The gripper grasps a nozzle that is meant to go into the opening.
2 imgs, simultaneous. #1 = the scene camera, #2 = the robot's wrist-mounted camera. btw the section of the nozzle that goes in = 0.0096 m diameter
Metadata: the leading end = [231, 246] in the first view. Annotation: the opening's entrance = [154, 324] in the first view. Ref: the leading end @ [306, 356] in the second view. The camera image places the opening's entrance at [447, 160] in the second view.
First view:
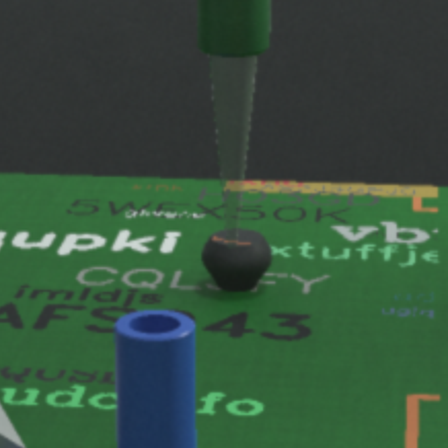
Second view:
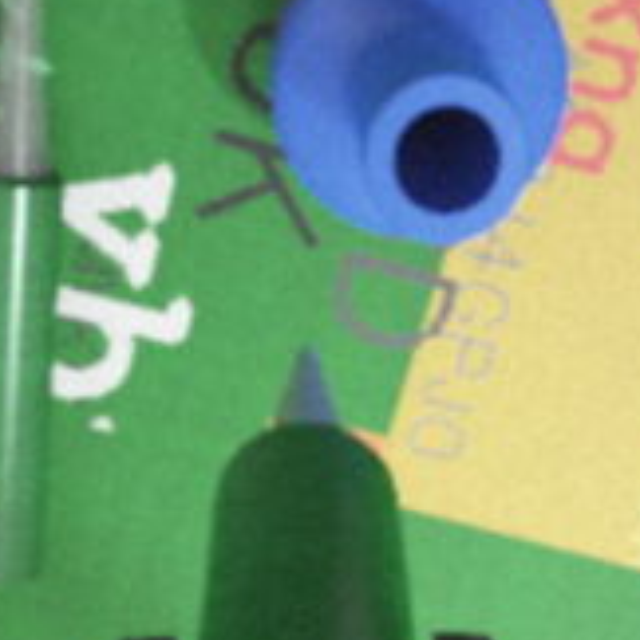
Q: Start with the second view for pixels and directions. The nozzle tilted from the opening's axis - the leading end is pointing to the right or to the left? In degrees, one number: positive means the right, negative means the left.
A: 0.3

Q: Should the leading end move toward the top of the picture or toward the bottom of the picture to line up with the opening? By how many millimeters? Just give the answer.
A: 14.4 mm up

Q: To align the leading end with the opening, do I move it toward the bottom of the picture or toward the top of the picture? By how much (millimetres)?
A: 14.4 mm up

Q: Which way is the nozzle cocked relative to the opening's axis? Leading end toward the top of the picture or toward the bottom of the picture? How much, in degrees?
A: 0.4° up
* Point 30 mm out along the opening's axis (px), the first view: [152, 188]
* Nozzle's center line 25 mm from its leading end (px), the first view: [232, 127]
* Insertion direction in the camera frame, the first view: [0.01, 0.96, 0.28]
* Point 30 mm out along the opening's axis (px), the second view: [470, 224]
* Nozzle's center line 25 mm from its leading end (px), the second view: [306, 440]
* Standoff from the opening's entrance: 21.4 mm
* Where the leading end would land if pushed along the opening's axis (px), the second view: [305, 300]
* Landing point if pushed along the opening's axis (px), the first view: [232, 345]
